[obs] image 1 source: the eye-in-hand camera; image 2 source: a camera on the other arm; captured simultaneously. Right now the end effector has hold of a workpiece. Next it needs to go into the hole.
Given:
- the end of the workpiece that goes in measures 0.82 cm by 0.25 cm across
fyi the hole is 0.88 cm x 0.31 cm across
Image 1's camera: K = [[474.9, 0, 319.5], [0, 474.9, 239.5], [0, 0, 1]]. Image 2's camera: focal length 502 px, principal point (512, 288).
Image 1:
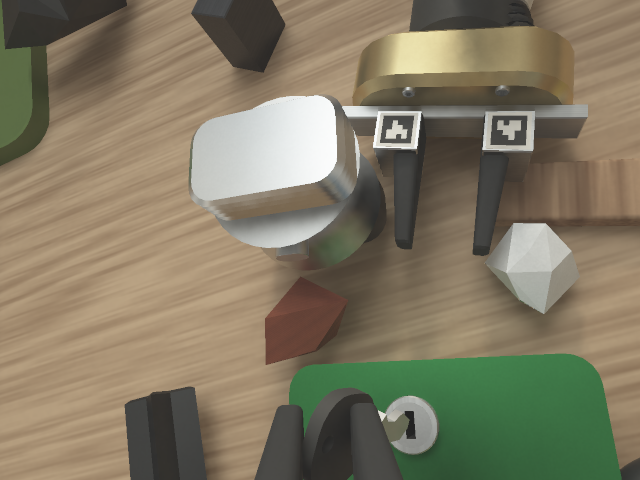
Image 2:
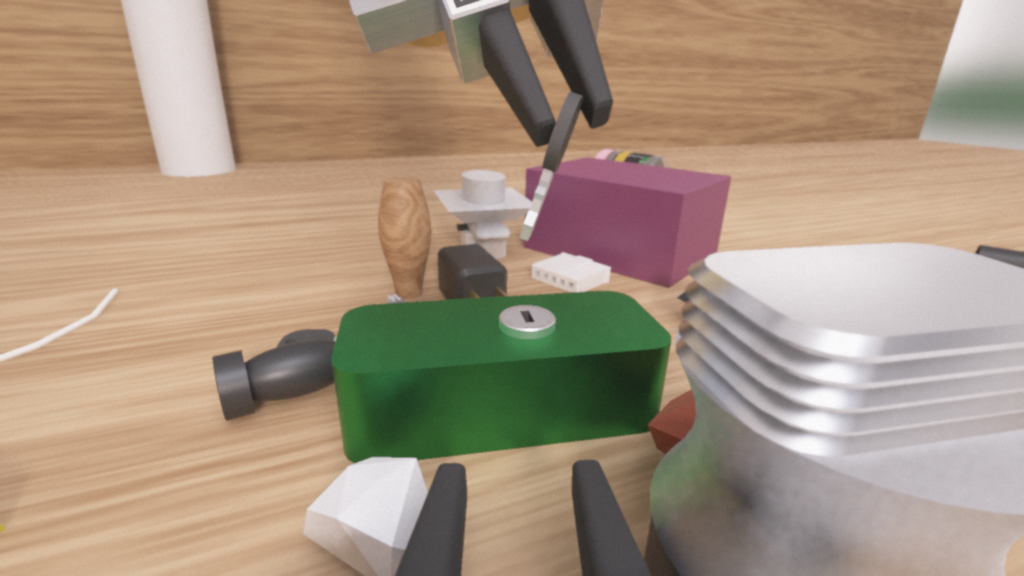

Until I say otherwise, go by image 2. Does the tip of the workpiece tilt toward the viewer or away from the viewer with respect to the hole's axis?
toward
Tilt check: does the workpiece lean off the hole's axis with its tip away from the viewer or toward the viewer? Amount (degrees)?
7° toward
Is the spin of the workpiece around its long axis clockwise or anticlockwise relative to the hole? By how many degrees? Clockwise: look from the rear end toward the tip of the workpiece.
22° clockwise
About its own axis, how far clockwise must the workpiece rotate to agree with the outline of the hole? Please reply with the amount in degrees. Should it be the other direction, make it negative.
-22
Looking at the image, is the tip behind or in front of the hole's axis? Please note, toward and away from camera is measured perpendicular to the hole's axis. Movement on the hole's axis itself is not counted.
in front
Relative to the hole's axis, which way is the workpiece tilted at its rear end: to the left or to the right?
right
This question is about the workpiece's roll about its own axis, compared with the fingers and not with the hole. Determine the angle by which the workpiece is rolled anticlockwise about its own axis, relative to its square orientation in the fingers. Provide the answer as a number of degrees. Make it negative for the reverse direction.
-21
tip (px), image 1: (404, 422)
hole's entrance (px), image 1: (410, 424)
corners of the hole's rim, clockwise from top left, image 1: (404, 411), (413, 410), (415, 439), (406, 439)
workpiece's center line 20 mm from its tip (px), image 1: (366, 430)
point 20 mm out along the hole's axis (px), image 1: (400, 430)
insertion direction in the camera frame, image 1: [0.32, 0.28, 0.91]
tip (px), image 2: (524, 238)
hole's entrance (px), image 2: (527, 316)
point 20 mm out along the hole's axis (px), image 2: (529, 258)
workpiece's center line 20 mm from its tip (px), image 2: (547, 174)
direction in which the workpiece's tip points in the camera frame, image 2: [-0.34, 0.90, 0.27]
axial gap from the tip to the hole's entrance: 27.3 mm
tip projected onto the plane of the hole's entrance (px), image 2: (521, 320)
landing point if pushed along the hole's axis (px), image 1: (417, 416)
